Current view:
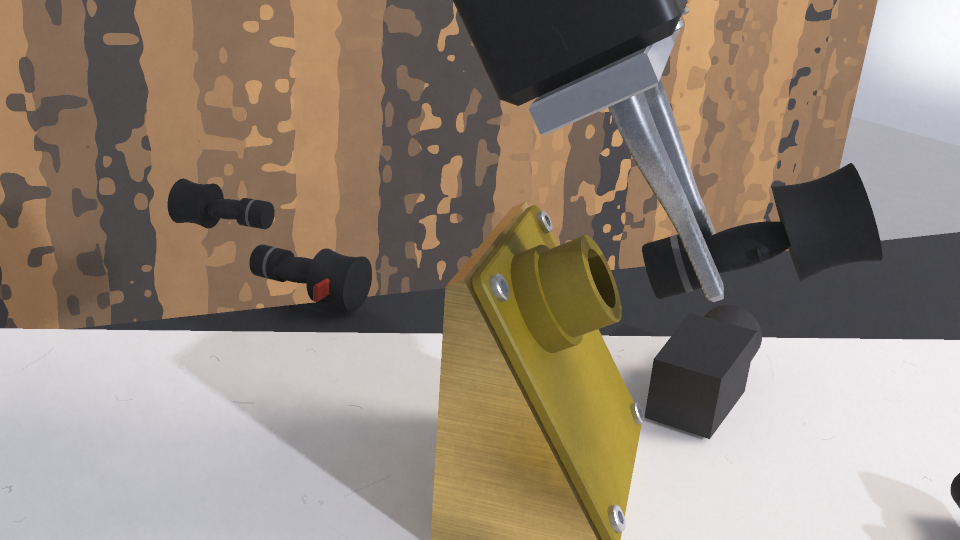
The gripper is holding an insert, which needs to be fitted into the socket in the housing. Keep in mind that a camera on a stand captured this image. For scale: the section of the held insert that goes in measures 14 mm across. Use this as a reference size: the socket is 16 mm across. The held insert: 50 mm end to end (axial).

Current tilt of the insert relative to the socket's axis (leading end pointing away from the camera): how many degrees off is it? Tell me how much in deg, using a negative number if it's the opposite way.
-5
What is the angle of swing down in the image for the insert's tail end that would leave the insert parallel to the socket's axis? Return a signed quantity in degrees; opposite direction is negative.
-5
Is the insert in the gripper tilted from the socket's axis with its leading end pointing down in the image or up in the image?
Up
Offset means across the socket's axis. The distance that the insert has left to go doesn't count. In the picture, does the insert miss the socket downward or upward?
It misses downward in the picture.
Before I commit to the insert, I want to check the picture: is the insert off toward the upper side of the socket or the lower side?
It's off toward the lower side in the picture.
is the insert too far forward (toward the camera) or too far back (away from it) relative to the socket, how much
too far forward, 2 mm
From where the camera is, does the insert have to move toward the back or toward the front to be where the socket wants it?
back
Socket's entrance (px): (601, 278)
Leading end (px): (650, 272)
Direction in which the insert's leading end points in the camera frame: [-0.91, 0.27, 0.30]
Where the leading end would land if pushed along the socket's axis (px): (603, 289)
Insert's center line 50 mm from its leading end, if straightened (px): (860, 193)
